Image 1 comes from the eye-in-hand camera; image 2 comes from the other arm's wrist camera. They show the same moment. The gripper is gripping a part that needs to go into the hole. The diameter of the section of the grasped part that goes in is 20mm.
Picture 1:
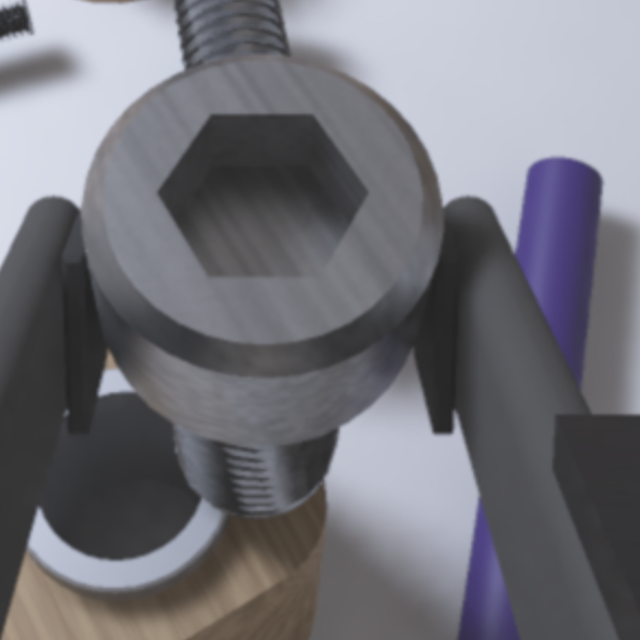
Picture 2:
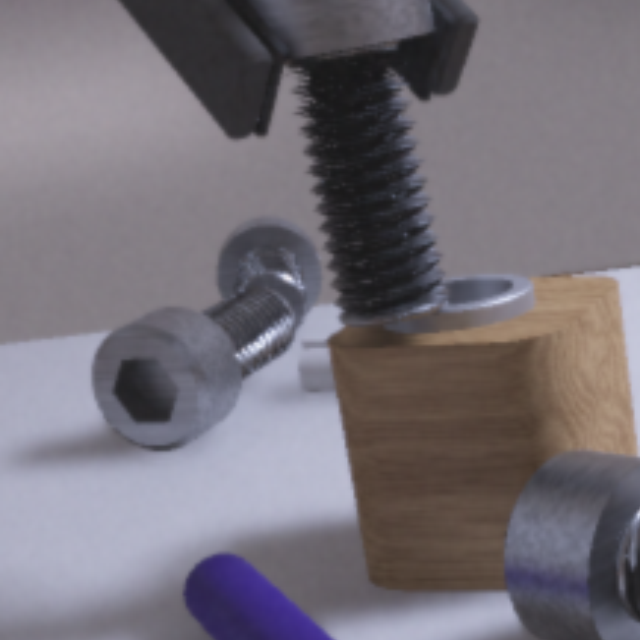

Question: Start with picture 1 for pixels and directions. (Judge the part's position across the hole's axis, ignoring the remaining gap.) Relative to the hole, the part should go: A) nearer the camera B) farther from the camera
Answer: A
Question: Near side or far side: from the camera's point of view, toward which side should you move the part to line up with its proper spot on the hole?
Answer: Near side
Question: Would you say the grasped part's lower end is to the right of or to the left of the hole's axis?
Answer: right
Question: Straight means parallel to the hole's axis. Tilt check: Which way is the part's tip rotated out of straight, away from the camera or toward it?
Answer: The tip is rotated 3° away from the camera.
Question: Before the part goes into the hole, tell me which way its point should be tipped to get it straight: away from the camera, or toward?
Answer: Toward
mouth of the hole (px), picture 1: x=121, y=472
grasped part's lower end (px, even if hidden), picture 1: x=255, y=439
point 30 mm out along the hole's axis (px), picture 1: x=97, y=367
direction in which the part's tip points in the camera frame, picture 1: [-0.01, 0.58, 0.81]
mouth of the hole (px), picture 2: x=455, y=292
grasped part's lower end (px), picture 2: x=394, y=312
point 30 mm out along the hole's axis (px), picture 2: x=430, y=121
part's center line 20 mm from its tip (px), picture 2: x=371, y=196
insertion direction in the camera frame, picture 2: [0.12, 0.93, 0.34]
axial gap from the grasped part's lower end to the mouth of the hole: 1 mm
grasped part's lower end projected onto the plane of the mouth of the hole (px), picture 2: x=395, y=316
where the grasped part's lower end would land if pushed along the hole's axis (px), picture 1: x=255, y=441
